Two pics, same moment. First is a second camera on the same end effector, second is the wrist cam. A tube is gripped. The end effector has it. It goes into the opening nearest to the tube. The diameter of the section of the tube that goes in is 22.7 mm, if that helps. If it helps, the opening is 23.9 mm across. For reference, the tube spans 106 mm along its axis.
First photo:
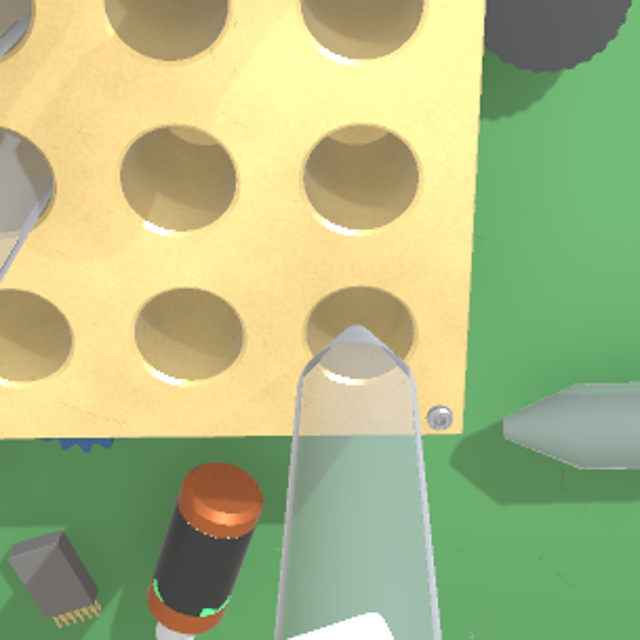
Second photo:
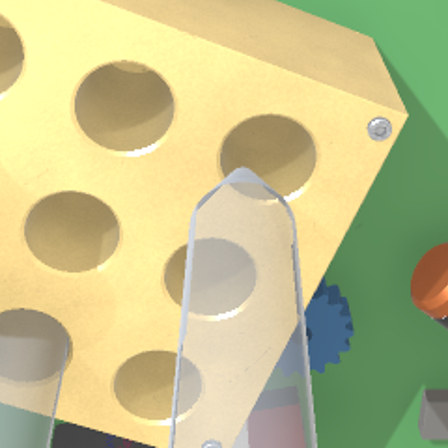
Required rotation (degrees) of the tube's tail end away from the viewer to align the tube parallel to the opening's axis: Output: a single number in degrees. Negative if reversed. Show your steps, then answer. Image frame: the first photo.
Tip at (356, 337)
50 mm back along its center line: (357, 500)
If it were straight, that would be at (363, 510)
The difference has a component of 10.1 px toward the viewer
At about 4.86 px/mm, that's 10.1 / 4.86 = 2.1 mm
Its tail end leans asin(2.1 / 50) = 2° that way, so its tip points away from the viewer
So: +2
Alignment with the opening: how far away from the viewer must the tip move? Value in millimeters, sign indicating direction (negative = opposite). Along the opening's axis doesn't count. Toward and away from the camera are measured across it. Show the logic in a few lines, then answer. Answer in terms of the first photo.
The first photo: tip at (356, 337), opening at (360, 336)
The second photo: tip at (242, 177), opening at (268, 160)
Let g be the gap along the axis, d the offset away from the first photo's camera, and s the offset to the right in the first photo
s ≈ -0.8 mm
In the first photo it looks 0.1 mm out along the axis: 0.55 g + 0.83 d = 0.1
In the second photo it looks -6.6 mm across the axis (right is positive): 0.88 d + 0.47 s = -6.6
Solving: g = 10.9 mm, d = -7.1 mm
So: +7.1
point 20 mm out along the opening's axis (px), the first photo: (362, 392)
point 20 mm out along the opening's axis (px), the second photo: (275, 205)
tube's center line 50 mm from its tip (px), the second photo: (242, 322)
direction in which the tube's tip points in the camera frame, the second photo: [0.00, -0.34, 0.94]
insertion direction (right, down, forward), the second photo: [-0.05, -0.34, 0.94]
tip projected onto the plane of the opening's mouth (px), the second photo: (240, 154)
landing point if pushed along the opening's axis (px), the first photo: (355, 309)
